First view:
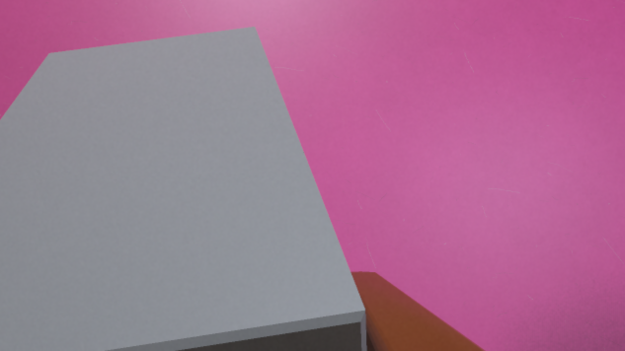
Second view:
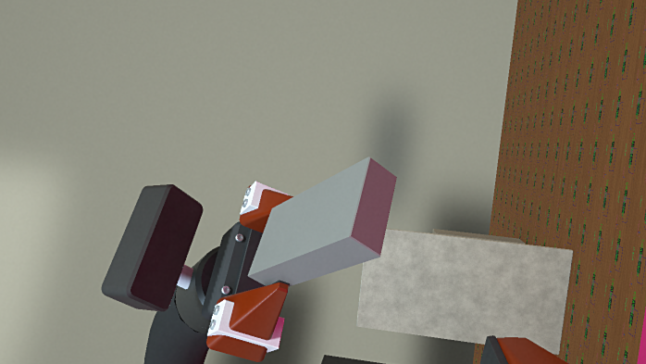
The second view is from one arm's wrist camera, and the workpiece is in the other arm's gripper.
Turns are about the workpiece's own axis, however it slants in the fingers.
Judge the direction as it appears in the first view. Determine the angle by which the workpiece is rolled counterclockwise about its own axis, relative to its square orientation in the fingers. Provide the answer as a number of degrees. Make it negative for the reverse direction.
6
